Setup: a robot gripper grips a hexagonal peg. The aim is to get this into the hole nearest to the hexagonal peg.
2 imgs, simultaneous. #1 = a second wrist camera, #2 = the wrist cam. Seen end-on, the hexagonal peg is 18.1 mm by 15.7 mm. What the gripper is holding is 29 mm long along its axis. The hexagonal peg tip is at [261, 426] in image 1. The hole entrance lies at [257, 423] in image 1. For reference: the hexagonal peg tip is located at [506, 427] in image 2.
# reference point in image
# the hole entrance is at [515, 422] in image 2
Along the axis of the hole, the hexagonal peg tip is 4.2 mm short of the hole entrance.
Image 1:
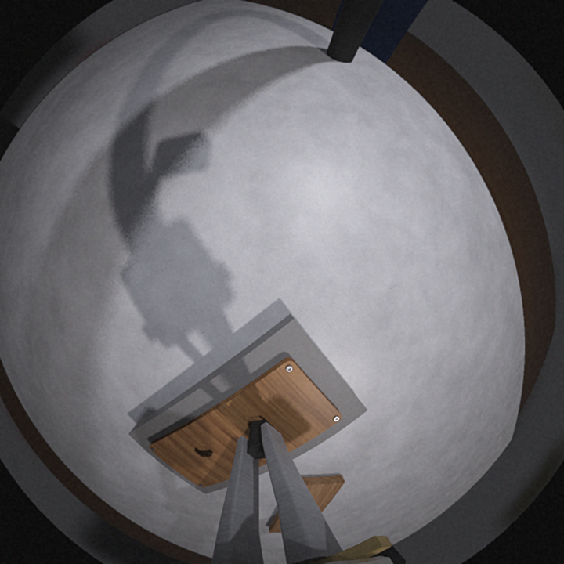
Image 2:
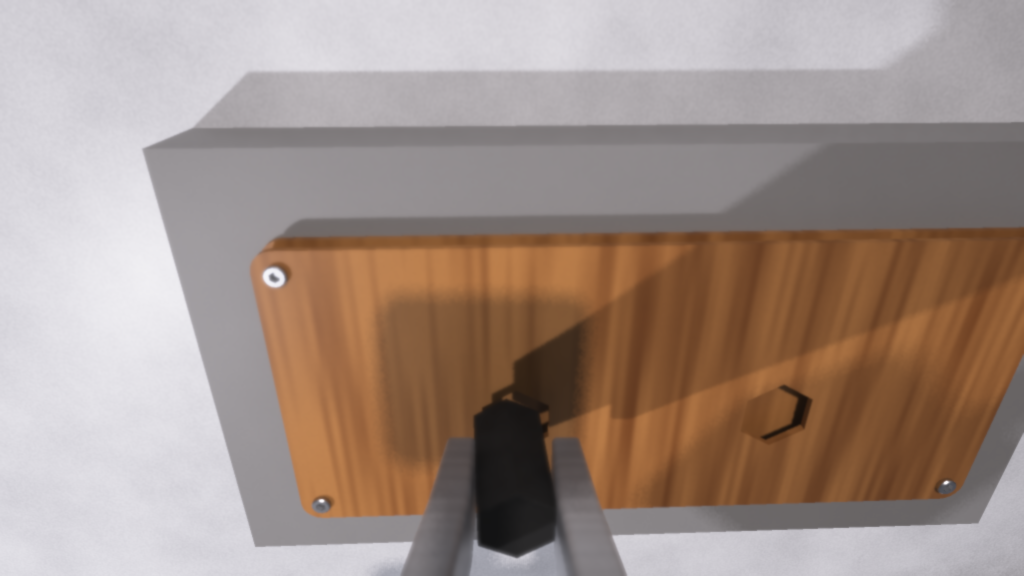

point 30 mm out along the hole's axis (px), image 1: [257, 448]
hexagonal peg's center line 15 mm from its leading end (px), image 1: [260, 439]
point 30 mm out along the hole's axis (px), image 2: [522, 518]
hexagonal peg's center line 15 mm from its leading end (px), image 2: [511, 474]
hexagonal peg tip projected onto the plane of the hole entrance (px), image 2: [505, 416]
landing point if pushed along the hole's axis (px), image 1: [261, 423]
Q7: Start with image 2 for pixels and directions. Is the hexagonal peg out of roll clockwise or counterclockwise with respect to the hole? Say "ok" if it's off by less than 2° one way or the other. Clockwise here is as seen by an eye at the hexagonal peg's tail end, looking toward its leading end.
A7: ok
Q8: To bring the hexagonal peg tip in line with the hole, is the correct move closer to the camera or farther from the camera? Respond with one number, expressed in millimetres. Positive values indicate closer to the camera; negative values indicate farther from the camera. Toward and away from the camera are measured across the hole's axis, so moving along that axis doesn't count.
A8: -2.1
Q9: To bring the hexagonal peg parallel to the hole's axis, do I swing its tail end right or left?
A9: left
